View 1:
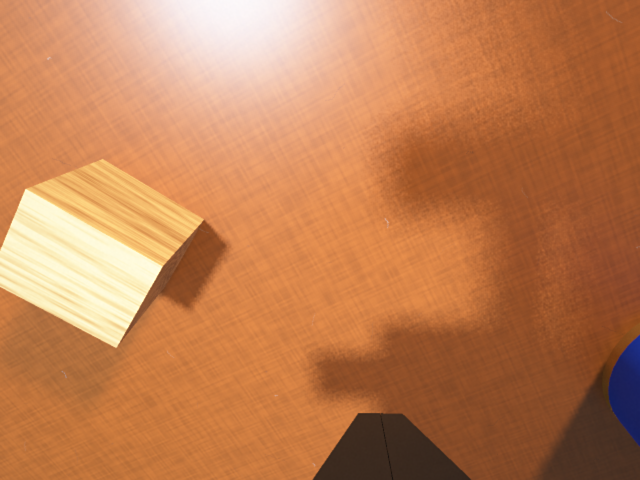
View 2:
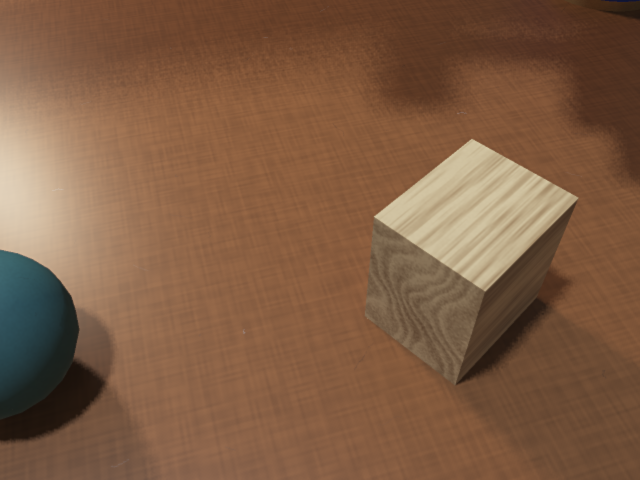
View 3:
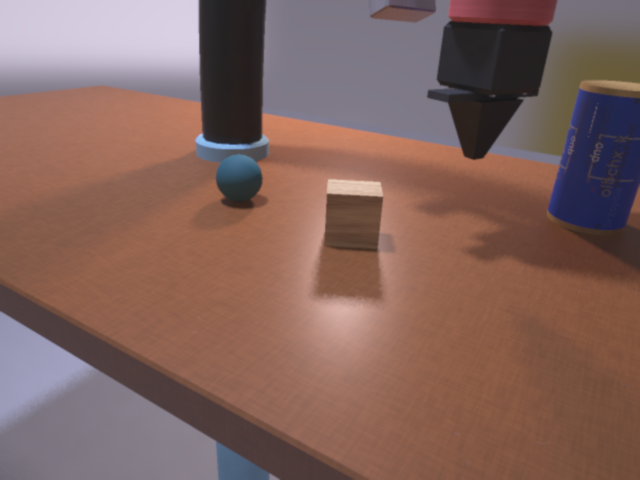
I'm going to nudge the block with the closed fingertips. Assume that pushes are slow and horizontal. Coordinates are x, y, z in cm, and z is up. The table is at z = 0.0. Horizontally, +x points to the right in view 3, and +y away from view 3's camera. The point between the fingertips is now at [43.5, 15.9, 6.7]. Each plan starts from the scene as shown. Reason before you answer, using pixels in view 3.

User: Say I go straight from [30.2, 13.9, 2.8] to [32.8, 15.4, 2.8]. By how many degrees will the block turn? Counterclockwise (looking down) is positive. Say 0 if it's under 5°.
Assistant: Center of mass: [352, 213]
Path: [304, 205] to [336, 200]
Looking along the push, its line passes 1.7 cm left of the center of mass.
Pushing on the left turns it clockwise.
Answer: -31

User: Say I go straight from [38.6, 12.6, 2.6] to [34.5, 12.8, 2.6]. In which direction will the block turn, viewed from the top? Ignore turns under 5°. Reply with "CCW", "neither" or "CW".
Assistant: Center of mass: [352, 213]
Path: [412, 218] to [359, 215]
Looking along the push, its line passes 1.3 cm left of the center of mass.
Pushing on the left turns it clockwise.
Answer: CW

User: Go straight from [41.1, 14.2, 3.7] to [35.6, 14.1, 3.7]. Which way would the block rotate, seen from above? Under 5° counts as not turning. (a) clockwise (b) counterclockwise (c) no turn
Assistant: Center of mass: [352, 213]
Path: [443, 199] to [373, 196]
The line of the push goes through the center of mass.
That leaves almost no lever to turn it.
Answer: c

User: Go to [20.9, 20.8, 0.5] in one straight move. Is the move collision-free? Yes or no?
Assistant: Path of the gripper's tip: [473, 158] to [206, 197]
Height above the table: 6.7 cm to 0.5 cm
After 19.0 cm, a finger hits the ball at [249, 176].
Answer: No
